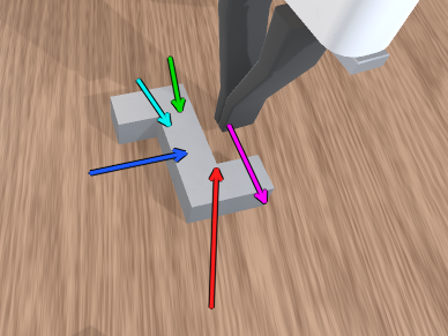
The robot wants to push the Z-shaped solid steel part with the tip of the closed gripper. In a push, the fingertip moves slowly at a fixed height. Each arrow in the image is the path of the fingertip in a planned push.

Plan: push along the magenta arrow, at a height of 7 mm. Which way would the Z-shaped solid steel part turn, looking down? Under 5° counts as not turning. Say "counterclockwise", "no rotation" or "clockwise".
clockwise
